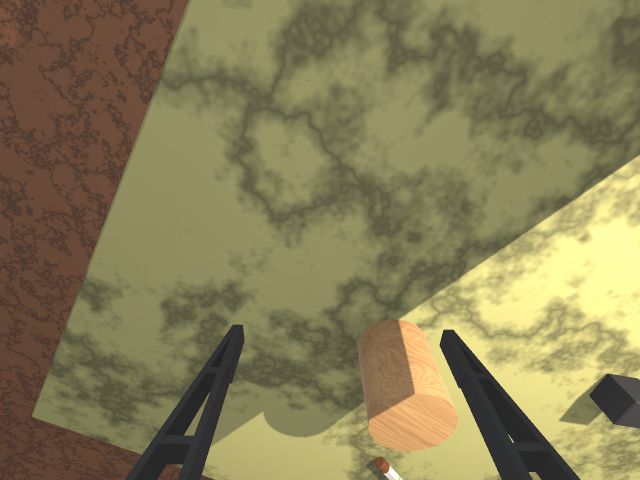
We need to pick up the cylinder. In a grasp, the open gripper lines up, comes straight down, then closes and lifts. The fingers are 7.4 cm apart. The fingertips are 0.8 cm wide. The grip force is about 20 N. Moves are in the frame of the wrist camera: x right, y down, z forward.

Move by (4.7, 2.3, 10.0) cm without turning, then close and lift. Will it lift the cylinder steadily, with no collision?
No.
